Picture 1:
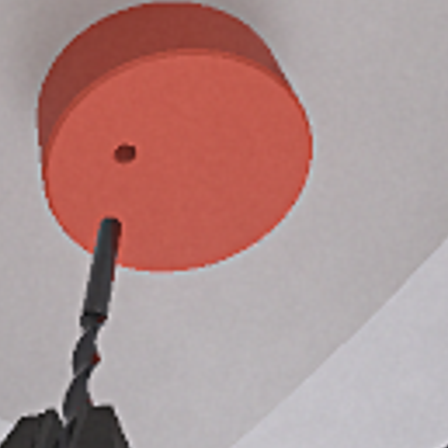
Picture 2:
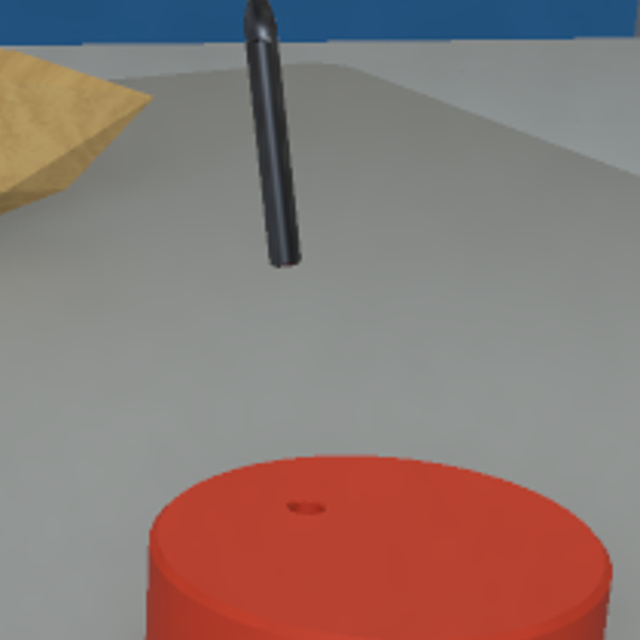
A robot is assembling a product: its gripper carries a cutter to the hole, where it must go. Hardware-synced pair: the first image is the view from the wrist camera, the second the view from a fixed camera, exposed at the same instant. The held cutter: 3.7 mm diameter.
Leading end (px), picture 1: (110, 225)
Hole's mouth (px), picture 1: (125, 154)
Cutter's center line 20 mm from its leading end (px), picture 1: (97, 296)
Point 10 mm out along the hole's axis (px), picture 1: (132, 184)
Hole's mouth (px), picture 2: (306, 506)
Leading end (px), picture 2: (285, 265)
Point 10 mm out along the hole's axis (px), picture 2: (311, 427)
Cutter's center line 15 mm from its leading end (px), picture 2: (271, 133)
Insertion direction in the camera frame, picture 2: [-0.04, 0.91, 0.41]
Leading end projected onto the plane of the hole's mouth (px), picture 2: (273, 484)
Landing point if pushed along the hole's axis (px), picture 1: (93, 136)
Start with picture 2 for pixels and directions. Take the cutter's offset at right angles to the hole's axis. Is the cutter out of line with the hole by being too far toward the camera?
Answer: No
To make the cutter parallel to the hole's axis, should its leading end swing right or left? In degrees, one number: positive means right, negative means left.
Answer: -10
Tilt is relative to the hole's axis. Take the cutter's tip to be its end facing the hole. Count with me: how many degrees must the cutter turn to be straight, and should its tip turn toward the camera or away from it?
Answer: 9 degrees, away from the camera.
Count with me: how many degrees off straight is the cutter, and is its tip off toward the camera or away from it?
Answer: 9 degrees, toward the camera.
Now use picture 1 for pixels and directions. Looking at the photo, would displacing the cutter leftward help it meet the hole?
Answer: No
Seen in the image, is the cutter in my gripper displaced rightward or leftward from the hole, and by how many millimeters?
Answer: Leftward, 5 mm
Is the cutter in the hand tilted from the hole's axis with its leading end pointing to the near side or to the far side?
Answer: Far side
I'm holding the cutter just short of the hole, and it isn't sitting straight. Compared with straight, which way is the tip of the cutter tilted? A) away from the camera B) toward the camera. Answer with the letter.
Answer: A
